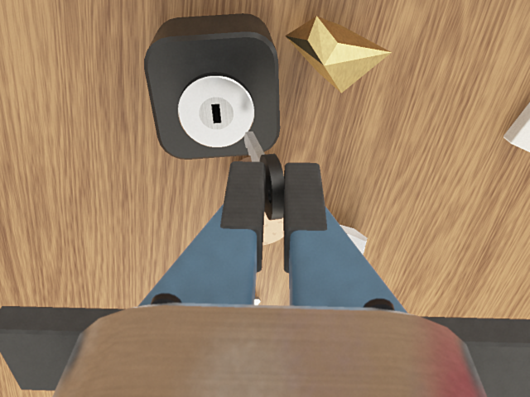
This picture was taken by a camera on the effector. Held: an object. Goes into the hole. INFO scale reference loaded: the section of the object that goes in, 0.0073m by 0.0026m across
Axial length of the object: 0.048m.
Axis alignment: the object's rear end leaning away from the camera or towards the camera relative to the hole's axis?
towards
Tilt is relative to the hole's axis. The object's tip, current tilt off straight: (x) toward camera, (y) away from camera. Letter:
y
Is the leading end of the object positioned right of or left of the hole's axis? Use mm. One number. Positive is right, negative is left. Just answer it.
+11.3
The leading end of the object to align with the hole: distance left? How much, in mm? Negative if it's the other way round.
+11.3
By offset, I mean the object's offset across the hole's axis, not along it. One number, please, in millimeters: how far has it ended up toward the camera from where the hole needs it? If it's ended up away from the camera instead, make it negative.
-4.1 mm
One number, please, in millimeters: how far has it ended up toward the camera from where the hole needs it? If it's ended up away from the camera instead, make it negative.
-4.1 mm
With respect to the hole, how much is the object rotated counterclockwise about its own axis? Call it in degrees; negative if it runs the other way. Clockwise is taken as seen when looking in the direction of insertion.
-3
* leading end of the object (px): x=247, y=138
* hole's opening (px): x=216, y=113
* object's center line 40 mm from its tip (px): x=272, y=188
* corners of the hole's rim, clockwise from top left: x=211, y=104, x=219, y=103, x=221, y=122, x=213, y=123
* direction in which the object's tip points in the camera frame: [-0.21, -0.48, 0.85]
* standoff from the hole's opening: 14.3 mm
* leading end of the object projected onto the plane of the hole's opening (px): x=246, y=122
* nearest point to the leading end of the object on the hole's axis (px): x=216, y=128
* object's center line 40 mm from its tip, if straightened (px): x=254, y=197
